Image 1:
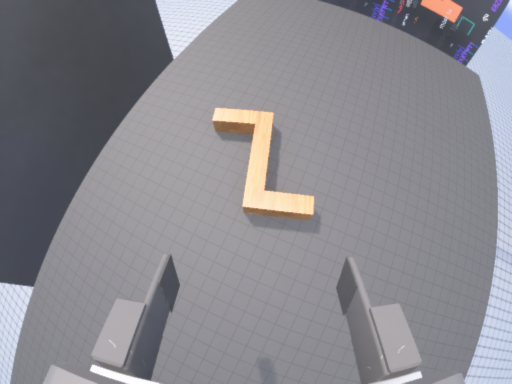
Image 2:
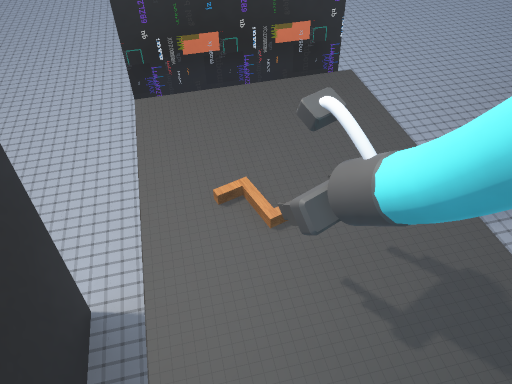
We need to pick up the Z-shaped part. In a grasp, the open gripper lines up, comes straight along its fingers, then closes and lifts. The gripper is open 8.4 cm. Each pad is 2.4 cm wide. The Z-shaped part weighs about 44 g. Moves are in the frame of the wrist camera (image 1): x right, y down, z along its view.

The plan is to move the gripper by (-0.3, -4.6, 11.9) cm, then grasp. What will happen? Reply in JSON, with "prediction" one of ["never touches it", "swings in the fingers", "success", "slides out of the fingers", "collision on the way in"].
{"prediction": "collision on the way in"}
